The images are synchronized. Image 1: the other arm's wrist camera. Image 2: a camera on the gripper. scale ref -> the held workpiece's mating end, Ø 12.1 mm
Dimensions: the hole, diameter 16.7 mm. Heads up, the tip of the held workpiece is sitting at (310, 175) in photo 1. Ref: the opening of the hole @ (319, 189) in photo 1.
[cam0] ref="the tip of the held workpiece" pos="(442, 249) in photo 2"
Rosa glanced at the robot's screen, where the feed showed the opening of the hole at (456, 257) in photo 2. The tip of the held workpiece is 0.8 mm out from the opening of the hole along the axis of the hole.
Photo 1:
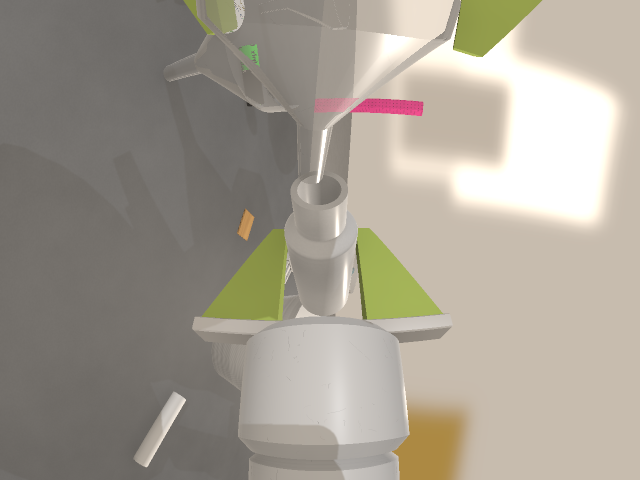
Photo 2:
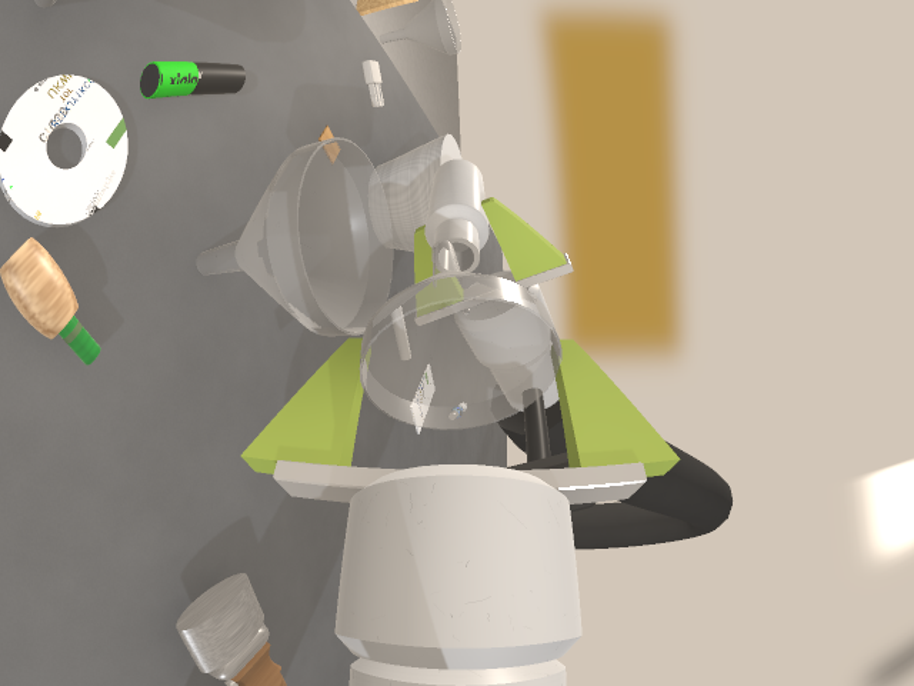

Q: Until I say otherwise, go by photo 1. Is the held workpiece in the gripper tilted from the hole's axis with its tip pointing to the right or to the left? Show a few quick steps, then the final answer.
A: Tip at (310, 175)
50 mm back along its center line: (321, 50)
If it were straight, that would be at (301, 47)
The difference has a component of 19.6 px to the right
At about 3.58 px/mm, that's 19.6 / 3.58 = 5.5 mm
Its tail end leans asin(5.5 / 50) = 6° that way, so its tip points to the left
Answer: Left
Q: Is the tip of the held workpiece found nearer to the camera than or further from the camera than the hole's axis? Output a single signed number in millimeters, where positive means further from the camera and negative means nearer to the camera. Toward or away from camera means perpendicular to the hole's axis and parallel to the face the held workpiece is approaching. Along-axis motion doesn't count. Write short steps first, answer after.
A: Photo 1: tip at (310, 175), hole at (319, 189)
Photo 2: tip at (442, 249), hole at (456, 257)
Let g be the gap along the axis, d the offset away from photo 1's camera, and s the offset to the right in photo 1
s ≈ -3.0 mm
In photo 1 it looks 5.6 mm out along the axis: 0.73 g + 0.69 d + 0.01 s = 5.6
In photo 2 it looks -3.8 mm out along the axis: 0.55 g - 0.73 d - 0.41 s = -3.8
Solving: g = 0.7 mm, d = 7.4 mm
Answer: 7.4
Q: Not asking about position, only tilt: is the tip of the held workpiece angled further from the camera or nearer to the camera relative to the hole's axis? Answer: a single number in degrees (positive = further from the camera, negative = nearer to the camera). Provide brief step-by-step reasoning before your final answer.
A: If it were straight, the held workpiece would be seen about 50° from end-on
It's seen about 46° from end-on
Its tail end leans 50 - 46 = 4° nearer to the camera, so its tip points further from the camera
Answer: 4
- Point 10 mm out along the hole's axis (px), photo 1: (318, 168)
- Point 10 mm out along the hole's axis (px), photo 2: (456, 270)
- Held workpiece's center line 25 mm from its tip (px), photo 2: (447, 282)
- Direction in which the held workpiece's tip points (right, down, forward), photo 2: [-0.11, -0.72, 0.69]
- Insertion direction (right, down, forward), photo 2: [0.01, -0.72, 0.69]
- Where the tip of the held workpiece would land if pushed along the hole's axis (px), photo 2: (442, 248)
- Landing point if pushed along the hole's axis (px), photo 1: (310, 176)
